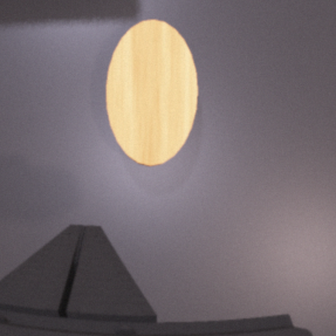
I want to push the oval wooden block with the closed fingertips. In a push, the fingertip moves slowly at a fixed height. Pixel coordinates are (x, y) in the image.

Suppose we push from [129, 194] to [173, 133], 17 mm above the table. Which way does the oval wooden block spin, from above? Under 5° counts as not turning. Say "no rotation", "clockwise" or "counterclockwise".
counterclockwise
